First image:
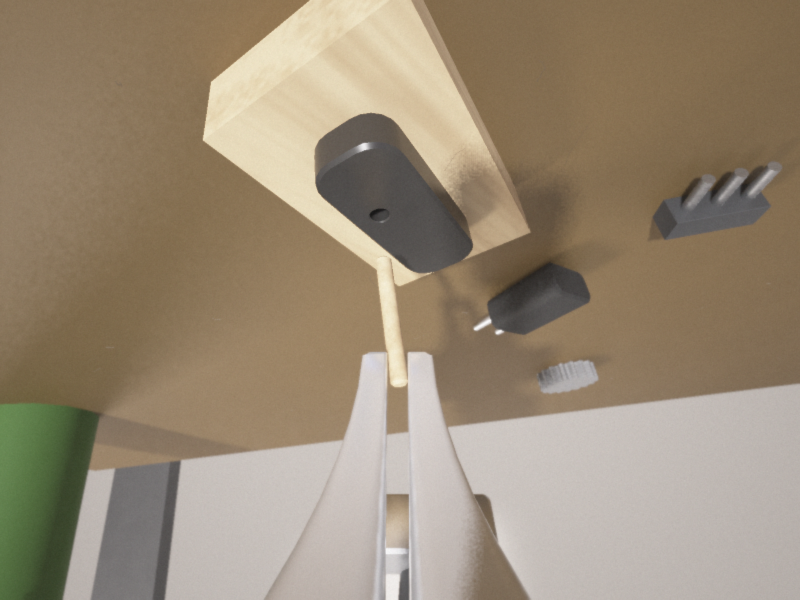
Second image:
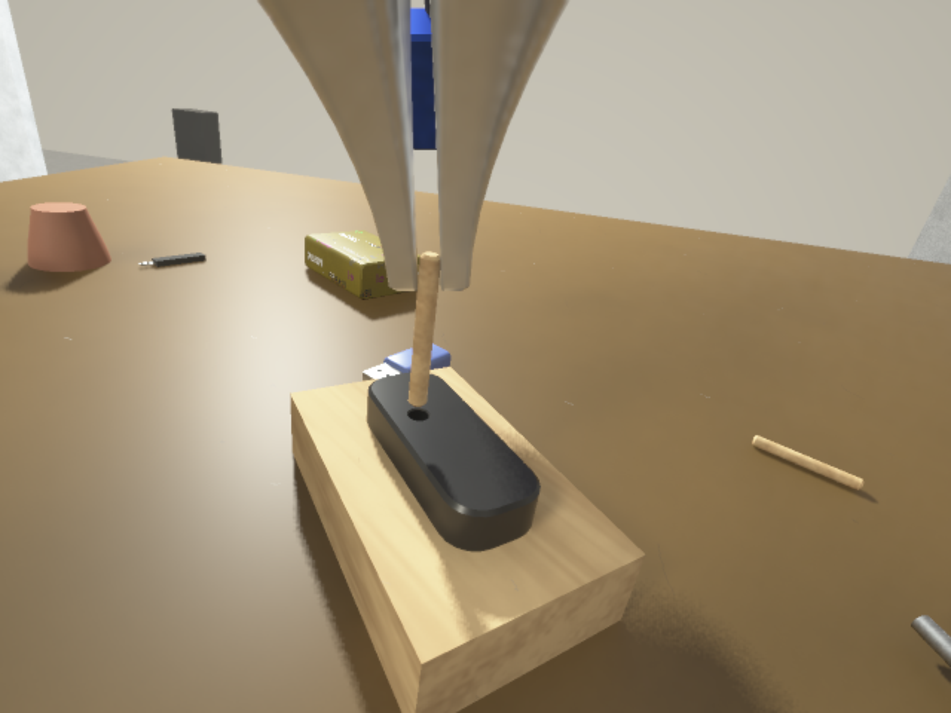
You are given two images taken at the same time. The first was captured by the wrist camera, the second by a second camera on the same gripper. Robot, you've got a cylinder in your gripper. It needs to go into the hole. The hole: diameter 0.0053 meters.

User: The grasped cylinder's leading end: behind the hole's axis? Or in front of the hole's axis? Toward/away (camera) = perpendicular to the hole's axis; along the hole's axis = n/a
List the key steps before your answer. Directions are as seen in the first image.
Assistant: The first image: tip at (383, 258), hole at (379, 215)
The second image: tip at (417, 403), hole at (418, 414)
Let g be the gap along the axis, d the offset away from the first image's camera, and s the offset to the right in the first image
s ≈ -0.6 mm
In the first image it looks 11.6 mm out along the axis: 0.77 g + 0.64 d = 11.6
In the second image it looks 2.5 mm out along the axis: 0.83 g - 0.55 d = 2.5
Solving: g = 8.4 mm, d = 8.1 mm
So: behind
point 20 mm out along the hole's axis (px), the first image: (388, 279)
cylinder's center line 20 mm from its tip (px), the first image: (391, 323)
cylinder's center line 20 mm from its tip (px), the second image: (424, 325)
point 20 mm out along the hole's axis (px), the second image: (425, 344)
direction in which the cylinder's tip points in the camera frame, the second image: [-0.13, 0.89, 0.44]
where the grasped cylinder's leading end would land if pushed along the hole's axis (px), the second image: (414, 432)
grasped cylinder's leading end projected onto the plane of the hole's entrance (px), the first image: (380, 234)
